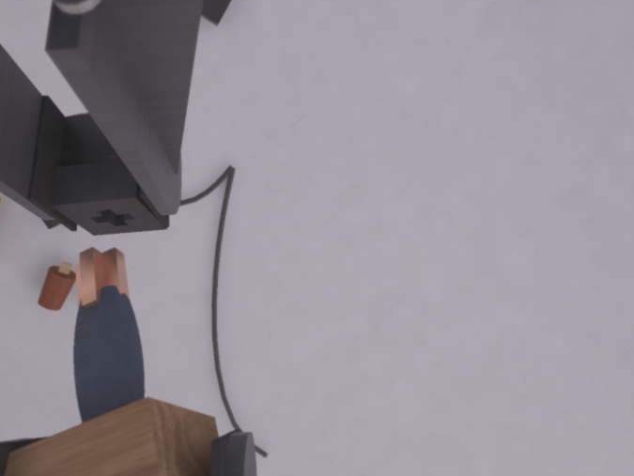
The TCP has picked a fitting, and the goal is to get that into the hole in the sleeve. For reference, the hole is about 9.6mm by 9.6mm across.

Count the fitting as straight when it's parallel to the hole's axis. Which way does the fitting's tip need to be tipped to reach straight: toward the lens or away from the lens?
Toward the lens, by 16°.

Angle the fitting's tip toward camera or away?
toward

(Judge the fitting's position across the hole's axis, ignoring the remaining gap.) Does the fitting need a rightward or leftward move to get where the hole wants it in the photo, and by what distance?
Rightward, 1.6 mm

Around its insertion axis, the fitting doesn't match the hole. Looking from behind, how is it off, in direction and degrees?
Counter-clockwise by 9°

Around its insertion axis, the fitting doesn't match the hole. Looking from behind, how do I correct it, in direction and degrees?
Clockwise by 9°

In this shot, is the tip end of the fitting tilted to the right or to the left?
It's tilted to the left.

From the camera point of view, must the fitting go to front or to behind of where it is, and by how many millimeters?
To behind, 10.9 mm

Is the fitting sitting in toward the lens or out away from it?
in
